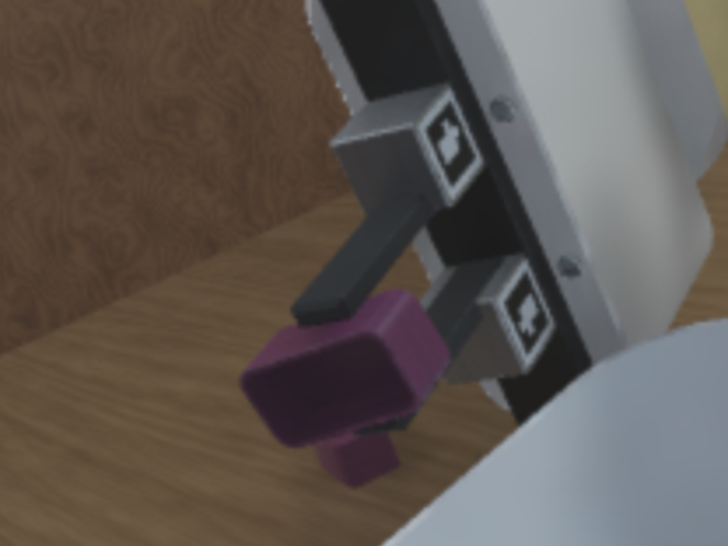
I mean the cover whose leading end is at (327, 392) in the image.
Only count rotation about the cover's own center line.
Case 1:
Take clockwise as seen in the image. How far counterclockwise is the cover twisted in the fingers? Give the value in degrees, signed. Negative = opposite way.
8
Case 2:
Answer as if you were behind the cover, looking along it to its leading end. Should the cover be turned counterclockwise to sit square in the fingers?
yes
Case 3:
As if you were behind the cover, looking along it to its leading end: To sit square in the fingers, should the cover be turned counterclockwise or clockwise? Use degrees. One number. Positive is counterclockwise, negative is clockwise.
8
